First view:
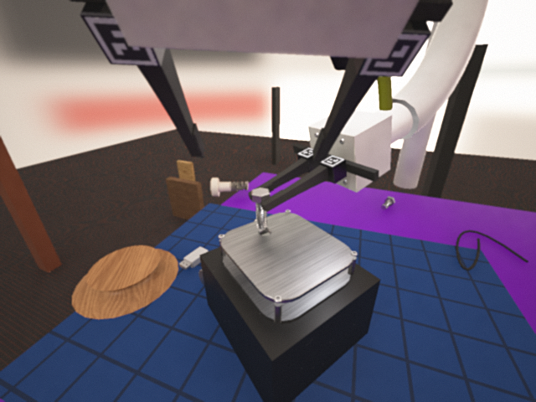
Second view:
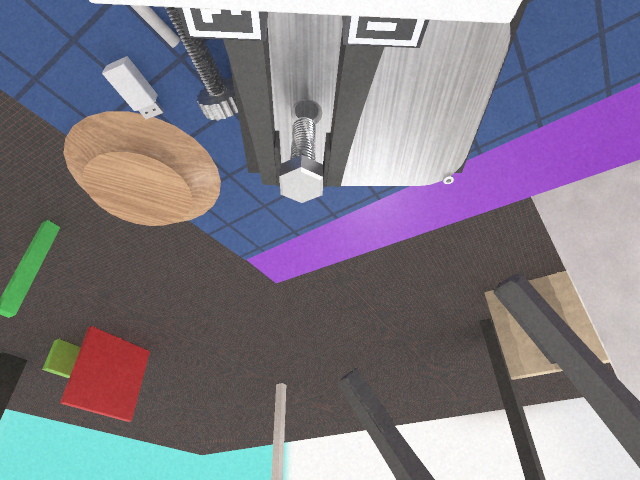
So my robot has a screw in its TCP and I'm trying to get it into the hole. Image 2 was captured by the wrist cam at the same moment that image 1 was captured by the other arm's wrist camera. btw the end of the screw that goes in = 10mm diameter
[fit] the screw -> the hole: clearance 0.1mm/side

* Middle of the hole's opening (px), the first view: (264, 231)
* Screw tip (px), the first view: (262, 227)
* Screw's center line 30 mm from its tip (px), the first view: (260, 198)
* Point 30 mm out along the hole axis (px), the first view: (264, 203)
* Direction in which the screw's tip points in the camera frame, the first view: [0.02, 0.91, 0.41]
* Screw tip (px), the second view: (304, 126)
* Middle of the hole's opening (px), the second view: (306, 113)
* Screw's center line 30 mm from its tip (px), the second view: (301, 175)
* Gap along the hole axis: 0.57 cm
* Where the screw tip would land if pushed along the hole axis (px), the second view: (304, 118)
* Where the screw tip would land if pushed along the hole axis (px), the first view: (262, 232)
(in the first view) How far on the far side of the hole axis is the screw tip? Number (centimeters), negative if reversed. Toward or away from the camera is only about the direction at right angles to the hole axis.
-0.06
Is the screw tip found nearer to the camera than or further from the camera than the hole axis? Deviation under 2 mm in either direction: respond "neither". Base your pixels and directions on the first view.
neither
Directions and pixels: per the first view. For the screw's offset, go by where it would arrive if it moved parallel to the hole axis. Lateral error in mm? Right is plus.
-2.7 mm
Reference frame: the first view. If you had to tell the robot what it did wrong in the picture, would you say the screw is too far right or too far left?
I'd say it's too far left.
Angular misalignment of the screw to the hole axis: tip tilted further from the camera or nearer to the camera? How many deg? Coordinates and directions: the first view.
Nearer, 1 degree
